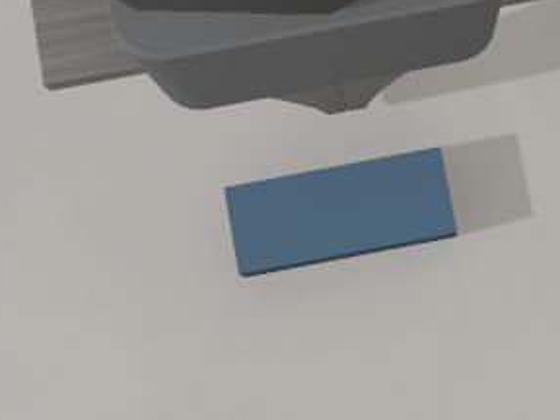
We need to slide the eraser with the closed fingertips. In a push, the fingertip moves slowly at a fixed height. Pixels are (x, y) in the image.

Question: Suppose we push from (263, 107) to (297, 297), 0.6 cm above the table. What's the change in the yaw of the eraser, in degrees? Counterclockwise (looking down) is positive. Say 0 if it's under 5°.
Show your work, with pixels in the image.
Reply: In the image, it goes mostly down.
The center of mass is at (341, 212).
The push's line passes left of the center of mass.
Pushing down, left of the center of mass, turns it counterclockwise.
Answer: 56
